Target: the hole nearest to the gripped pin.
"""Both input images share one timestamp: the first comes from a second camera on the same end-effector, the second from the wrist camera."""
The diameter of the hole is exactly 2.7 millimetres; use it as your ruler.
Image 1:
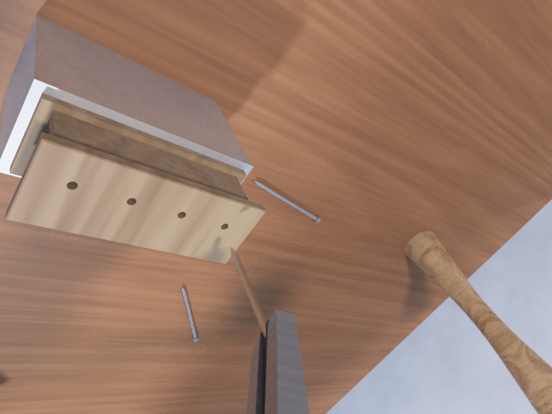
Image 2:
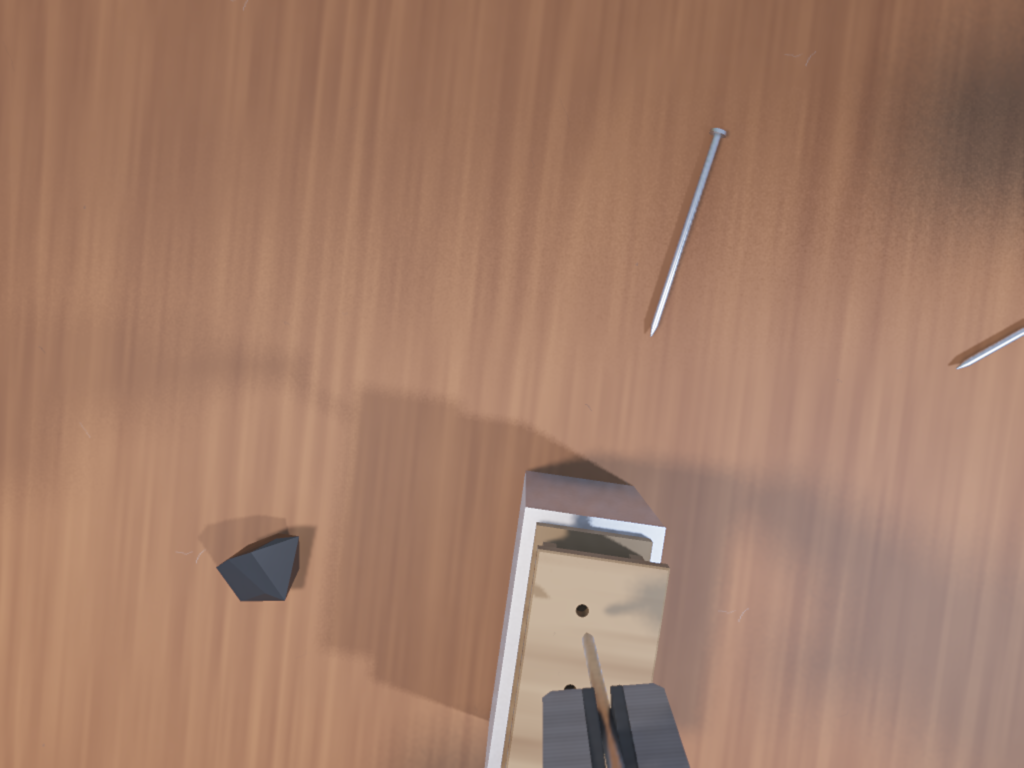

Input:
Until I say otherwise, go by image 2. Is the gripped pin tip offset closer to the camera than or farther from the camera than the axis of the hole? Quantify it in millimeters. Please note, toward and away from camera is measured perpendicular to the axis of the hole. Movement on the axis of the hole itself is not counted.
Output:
0.9 mm farther

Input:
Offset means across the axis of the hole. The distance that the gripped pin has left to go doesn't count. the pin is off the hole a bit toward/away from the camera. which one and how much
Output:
away, 0.9 mm
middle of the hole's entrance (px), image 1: (224, 226)
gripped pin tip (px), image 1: (231, 247)
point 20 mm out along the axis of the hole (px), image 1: (243, 270)
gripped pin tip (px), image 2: (586, 633)
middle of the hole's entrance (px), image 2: (582, 610)
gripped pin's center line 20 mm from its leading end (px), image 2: (596, 677)
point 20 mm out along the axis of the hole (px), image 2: (590, 648)
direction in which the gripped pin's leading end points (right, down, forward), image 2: [0.01, -0.05, 1.00]
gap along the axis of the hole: 10.0 mm
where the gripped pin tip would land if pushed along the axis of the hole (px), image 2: (582, 615)
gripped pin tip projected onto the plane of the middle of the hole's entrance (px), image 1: (222, 226)

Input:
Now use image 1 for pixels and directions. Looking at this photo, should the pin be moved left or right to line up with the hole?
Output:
It should be moved right.

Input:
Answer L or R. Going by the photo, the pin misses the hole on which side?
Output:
L
